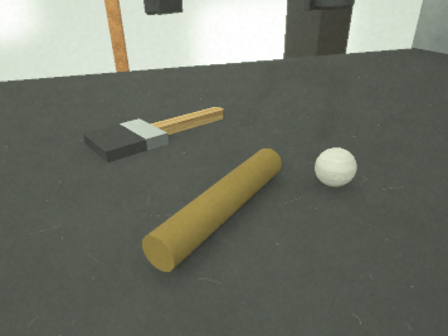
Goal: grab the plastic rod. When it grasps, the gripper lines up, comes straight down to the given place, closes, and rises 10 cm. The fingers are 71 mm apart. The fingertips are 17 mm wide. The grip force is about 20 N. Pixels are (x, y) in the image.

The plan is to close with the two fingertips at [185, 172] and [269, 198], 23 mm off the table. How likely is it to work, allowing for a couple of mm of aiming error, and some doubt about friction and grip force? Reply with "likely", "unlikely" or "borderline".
unlikely
